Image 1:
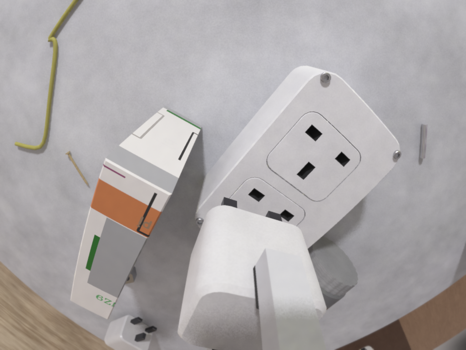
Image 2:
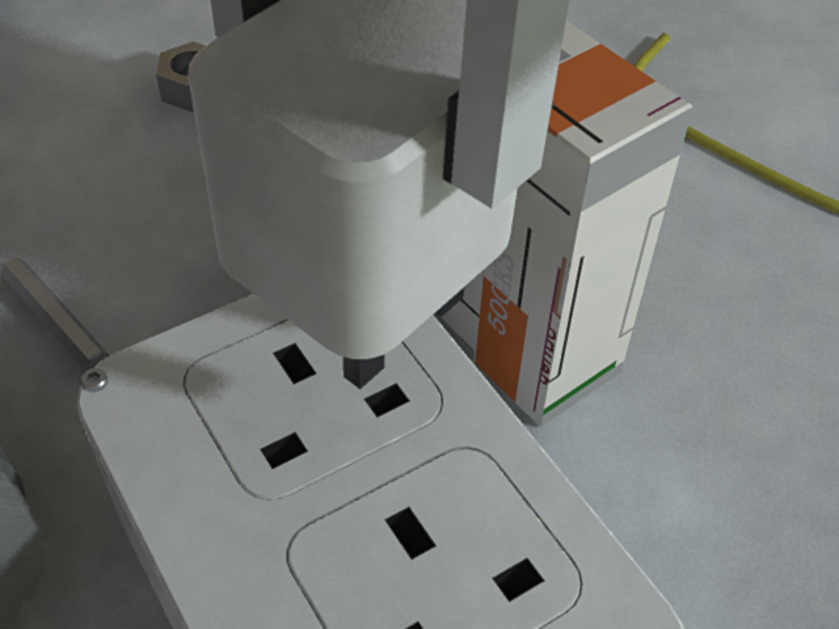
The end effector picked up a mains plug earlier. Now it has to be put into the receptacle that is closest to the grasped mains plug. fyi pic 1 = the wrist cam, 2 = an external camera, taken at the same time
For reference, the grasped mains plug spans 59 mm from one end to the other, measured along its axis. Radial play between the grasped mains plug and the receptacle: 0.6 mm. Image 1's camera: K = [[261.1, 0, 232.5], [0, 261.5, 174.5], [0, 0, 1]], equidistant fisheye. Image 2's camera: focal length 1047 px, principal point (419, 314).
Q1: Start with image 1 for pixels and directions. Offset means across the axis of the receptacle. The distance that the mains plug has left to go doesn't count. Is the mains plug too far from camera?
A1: No
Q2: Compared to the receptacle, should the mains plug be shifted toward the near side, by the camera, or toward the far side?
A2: Toward the far side, 8.5 mm.
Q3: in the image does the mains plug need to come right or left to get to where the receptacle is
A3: right
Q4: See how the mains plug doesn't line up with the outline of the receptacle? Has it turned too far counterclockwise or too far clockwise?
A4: counterclockwise
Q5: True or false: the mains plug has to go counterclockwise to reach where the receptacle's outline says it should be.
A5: False.
